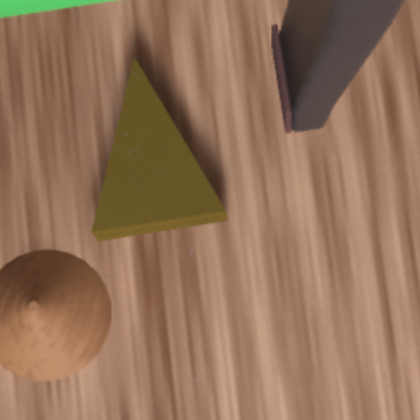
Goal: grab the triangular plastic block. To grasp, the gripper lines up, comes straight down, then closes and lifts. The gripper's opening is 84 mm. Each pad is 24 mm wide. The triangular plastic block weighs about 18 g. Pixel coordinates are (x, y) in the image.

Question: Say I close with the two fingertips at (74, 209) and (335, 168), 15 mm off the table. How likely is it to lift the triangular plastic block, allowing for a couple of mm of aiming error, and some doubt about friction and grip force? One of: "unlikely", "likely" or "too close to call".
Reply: too close to call
